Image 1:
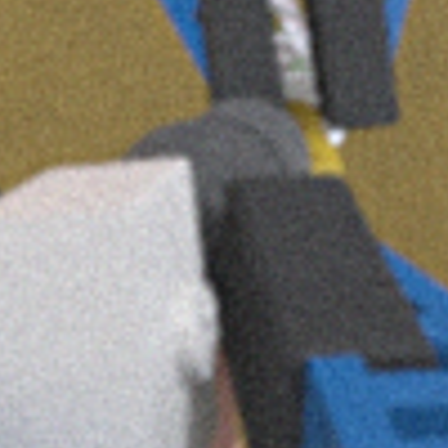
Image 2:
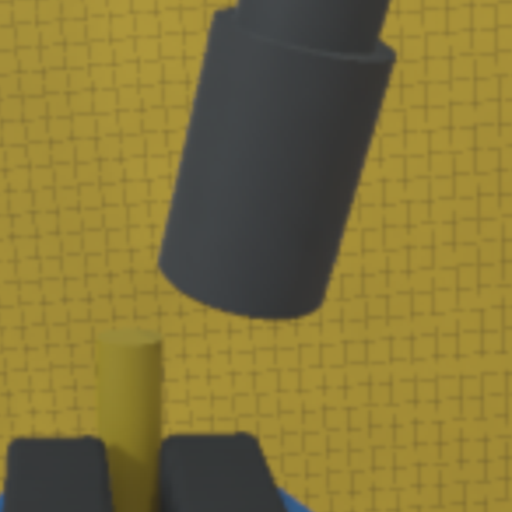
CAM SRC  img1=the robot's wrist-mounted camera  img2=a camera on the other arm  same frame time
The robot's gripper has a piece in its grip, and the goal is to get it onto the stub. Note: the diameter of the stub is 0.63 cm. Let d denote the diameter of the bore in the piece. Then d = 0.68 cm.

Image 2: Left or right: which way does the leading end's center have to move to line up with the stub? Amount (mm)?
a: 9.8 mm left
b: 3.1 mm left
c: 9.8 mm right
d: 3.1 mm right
a

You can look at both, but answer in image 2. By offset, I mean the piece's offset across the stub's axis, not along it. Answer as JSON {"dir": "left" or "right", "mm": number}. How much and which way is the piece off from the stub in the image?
{"dir": "right", "mm": 9.8}

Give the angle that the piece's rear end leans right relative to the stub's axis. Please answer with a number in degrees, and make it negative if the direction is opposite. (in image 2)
12

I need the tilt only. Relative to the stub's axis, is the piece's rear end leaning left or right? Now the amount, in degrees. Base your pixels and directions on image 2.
right, 12 degrees

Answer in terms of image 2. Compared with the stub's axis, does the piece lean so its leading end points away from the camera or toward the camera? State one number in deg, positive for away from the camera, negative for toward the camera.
13

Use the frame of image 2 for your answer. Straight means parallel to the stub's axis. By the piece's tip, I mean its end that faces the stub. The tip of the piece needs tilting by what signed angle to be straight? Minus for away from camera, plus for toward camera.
+13°

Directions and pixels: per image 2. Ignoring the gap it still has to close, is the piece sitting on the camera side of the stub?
Yes

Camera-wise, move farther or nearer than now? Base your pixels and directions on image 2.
Farther

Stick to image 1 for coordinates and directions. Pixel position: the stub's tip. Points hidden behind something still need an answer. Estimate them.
(323, 188)

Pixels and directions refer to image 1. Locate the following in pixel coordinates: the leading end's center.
(246, 162)

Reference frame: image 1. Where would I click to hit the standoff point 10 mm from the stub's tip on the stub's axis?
(336, 223)

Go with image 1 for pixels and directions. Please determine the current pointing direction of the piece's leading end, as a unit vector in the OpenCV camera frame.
[0.23, 0.04, 0.97]

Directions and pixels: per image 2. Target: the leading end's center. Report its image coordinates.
(239, 280)

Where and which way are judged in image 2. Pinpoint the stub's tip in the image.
(130, 336)

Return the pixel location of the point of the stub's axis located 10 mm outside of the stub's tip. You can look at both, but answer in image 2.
(129, 231)

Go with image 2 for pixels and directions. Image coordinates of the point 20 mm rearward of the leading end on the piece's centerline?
(298, 57)

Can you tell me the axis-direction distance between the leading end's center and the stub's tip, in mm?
6.7 mm

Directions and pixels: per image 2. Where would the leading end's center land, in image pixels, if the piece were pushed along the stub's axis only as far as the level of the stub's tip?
(238, 355)

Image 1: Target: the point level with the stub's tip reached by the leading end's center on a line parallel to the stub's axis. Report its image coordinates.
(241, 141)
